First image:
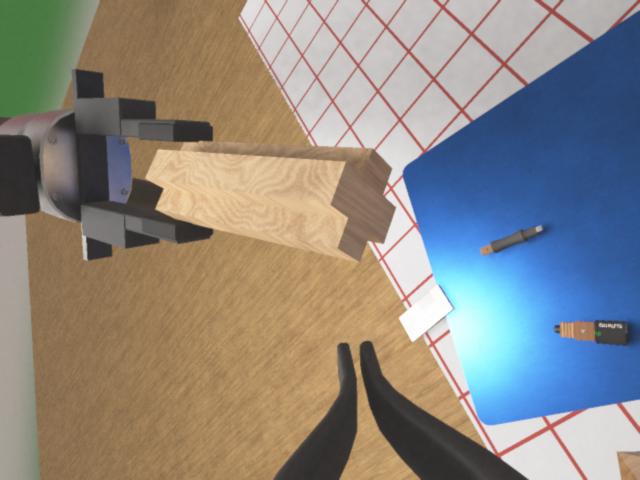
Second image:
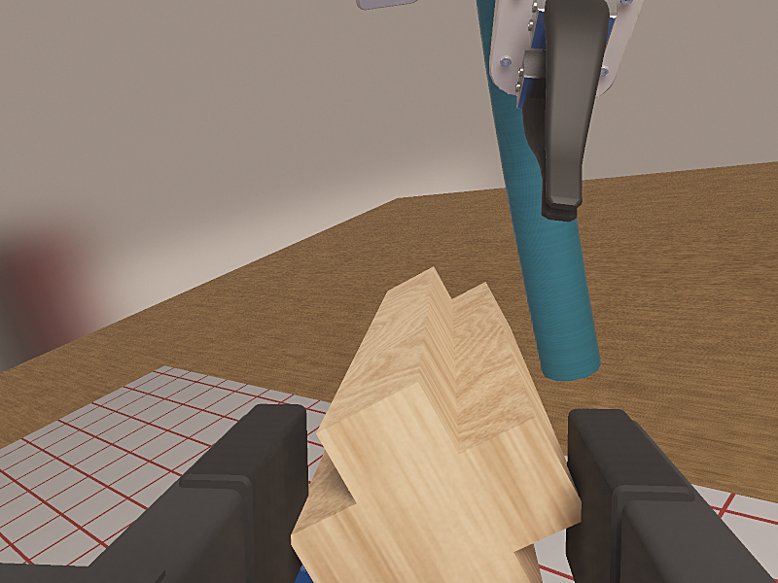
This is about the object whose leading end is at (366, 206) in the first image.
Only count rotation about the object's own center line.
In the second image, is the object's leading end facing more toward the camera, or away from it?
Away

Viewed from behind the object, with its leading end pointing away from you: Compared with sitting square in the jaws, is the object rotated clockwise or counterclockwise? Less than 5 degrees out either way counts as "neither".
Counterclockwise
